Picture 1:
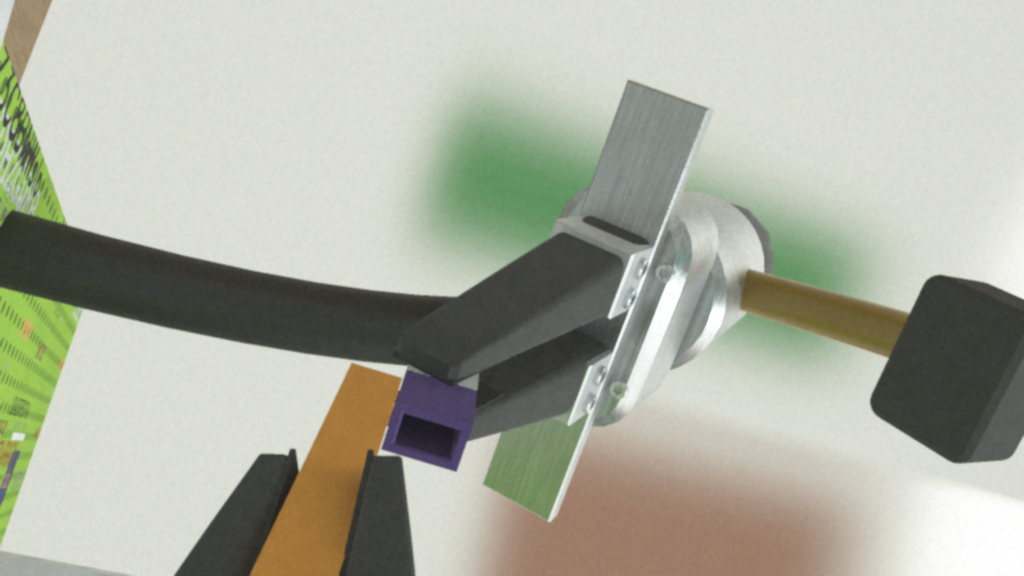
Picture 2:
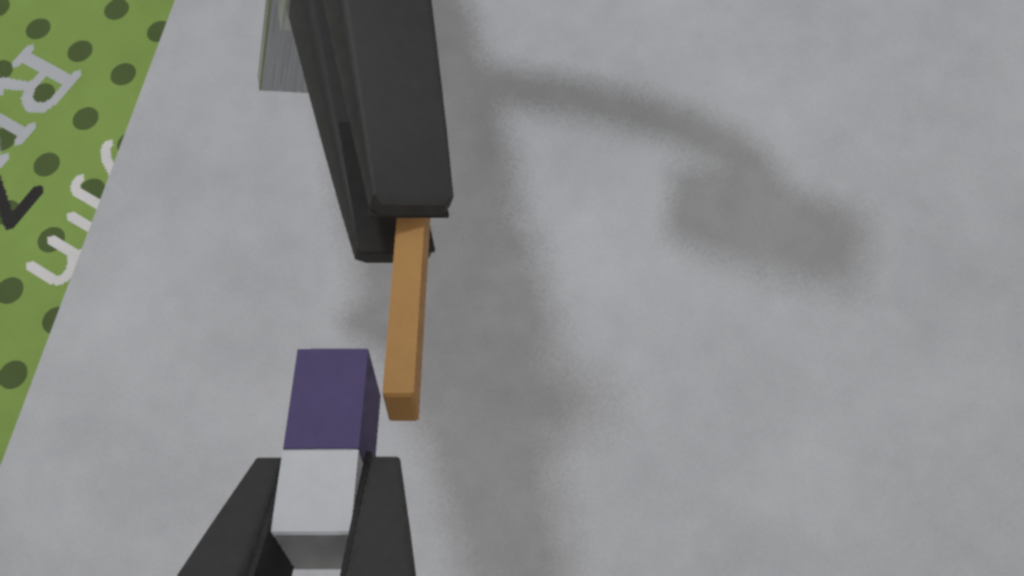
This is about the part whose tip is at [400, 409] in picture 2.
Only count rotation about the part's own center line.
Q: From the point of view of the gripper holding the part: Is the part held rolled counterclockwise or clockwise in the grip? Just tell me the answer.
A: Clockwise
